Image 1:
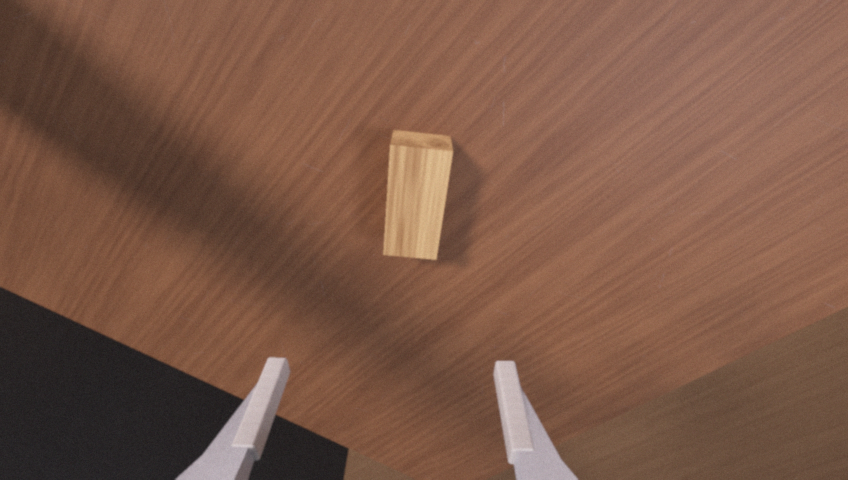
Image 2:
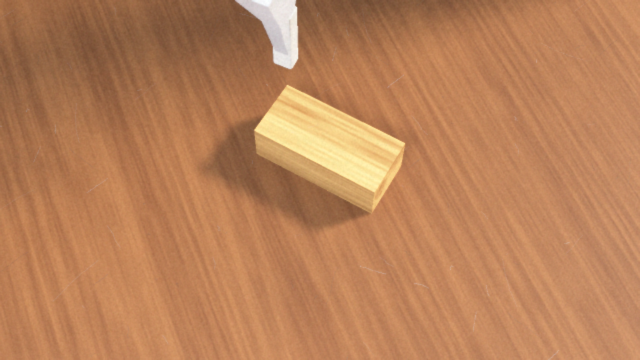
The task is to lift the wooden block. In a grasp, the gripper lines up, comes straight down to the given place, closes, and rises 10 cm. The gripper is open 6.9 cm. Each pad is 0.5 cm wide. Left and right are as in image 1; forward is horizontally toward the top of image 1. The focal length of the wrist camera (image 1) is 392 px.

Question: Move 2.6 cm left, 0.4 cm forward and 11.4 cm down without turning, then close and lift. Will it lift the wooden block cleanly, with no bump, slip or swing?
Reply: No.

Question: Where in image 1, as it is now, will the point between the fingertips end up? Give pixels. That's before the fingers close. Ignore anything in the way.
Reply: (360, 198)

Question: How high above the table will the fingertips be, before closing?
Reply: 1.0 cm

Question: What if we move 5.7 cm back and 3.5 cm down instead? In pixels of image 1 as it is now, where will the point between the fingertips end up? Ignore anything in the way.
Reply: (402, 384)

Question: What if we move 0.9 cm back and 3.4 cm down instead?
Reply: (398, 313)

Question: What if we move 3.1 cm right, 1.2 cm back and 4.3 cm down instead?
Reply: (470, 304)
